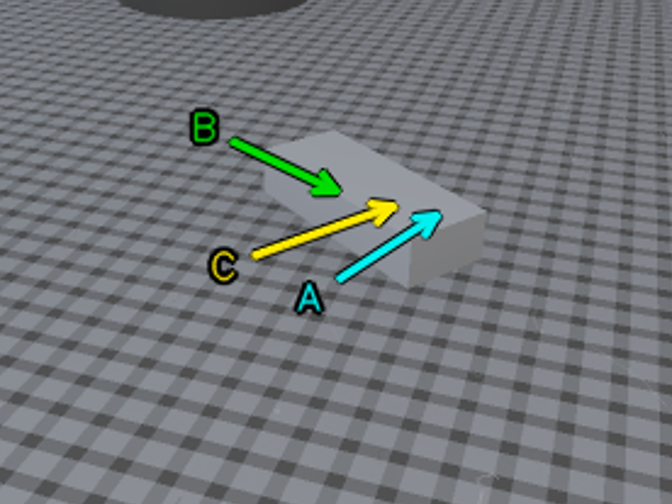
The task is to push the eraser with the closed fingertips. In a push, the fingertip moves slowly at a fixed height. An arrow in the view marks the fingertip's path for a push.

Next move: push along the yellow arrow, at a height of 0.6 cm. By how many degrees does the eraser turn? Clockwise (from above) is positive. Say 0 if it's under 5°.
-34
